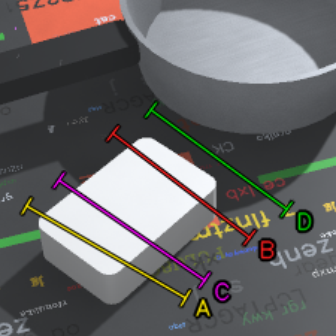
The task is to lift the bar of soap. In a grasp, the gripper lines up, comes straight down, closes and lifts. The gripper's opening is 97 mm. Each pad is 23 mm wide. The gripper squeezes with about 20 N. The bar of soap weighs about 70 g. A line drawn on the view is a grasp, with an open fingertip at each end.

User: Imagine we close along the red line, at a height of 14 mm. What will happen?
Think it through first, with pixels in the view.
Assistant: Open fingertips: [112, 133] and [249, 237]
Way in: clear.
The fingers overlap it by 8 mm from their tips.
Width at the pads: 49 mm
Once gripped, the pads press on it head-on.
Weight: about 70 g
Center of mass: [129, 218], 31 mm horizontally from the middle of where it's gripped
The pads can hold that.
Answer: It's held firmly, and lifts cleanly.
